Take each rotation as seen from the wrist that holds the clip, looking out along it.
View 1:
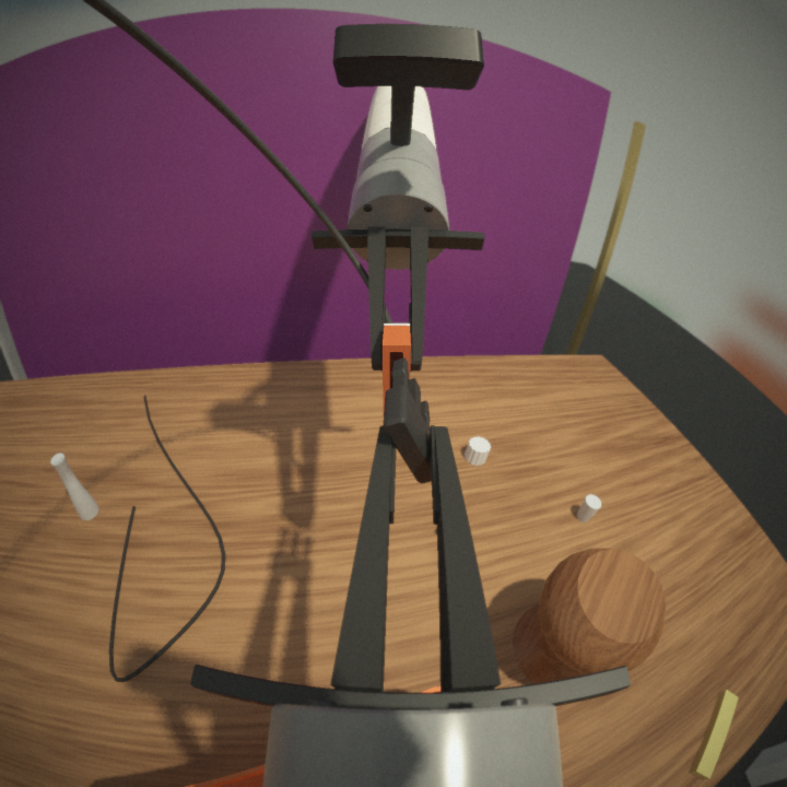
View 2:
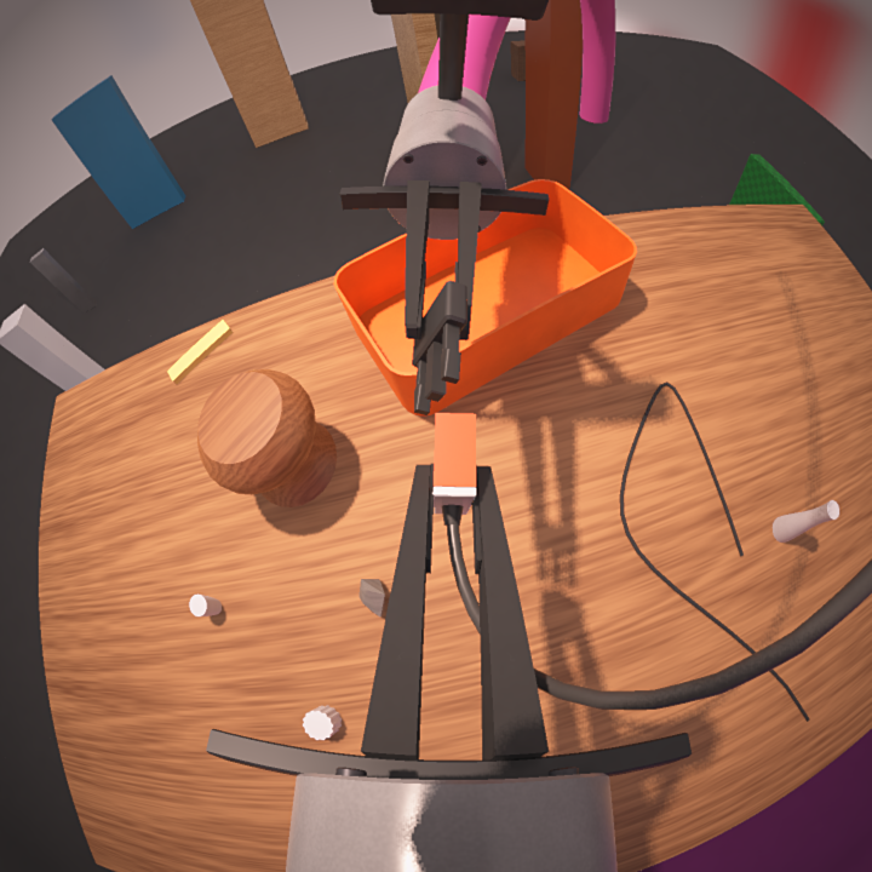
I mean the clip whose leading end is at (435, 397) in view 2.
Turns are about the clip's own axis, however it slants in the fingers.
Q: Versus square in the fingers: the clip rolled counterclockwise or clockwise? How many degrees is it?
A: 23° counterclockwise

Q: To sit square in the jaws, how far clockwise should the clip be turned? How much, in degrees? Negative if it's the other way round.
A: 23
